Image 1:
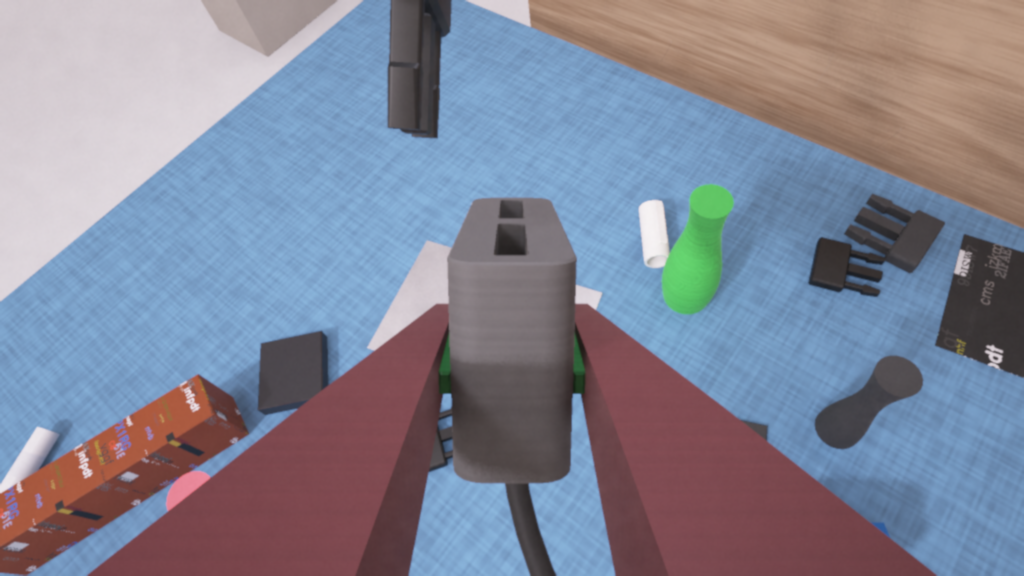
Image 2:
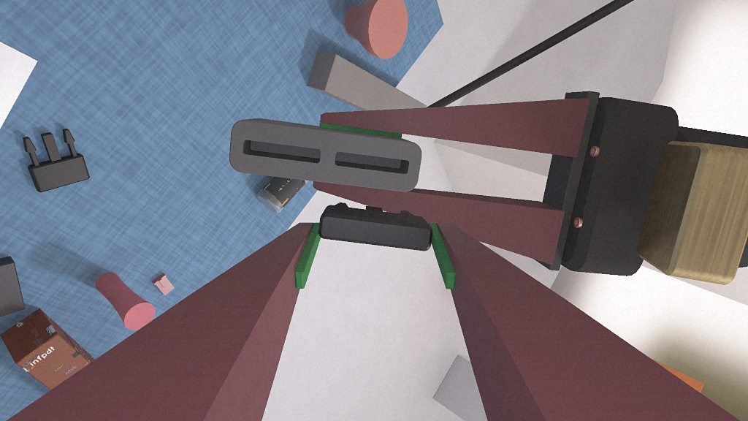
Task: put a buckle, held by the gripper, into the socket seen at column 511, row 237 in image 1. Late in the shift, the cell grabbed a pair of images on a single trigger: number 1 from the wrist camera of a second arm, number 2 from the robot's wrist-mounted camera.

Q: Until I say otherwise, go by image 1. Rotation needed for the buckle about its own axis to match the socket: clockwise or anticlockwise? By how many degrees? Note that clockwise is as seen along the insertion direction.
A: 0 deg

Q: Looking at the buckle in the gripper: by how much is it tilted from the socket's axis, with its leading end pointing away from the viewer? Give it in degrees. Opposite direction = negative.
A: -5

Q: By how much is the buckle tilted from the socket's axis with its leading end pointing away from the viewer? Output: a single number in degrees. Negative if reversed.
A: -5

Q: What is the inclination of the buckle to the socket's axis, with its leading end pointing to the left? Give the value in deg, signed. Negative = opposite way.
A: 4

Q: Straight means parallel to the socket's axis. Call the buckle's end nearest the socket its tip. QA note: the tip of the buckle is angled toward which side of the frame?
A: Left

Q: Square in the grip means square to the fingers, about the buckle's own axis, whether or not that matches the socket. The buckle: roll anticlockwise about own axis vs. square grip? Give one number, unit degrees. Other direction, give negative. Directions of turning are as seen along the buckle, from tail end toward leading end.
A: -7

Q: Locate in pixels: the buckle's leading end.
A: (415, 133)

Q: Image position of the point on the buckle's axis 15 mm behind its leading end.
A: (418, 45)

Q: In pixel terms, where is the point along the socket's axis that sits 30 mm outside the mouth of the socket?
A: (511, 69)

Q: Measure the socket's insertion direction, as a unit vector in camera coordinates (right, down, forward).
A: [0.00, 0.96, 0.27]

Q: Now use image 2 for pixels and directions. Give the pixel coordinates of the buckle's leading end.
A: (373, 212)

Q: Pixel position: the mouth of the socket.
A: (372, 163)

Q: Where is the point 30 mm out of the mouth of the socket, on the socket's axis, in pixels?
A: (381, 172)

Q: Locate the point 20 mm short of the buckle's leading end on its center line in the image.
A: (374, 221)

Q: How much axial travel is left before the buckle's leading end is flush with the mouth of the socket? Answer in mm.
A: 19 mm

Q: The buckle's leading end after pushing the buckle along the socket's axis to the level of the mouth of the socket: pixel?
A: (368, 203)

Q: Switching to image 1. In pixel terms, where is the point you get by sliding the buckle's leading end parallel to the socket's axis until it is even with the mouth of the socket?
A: (419, 238)
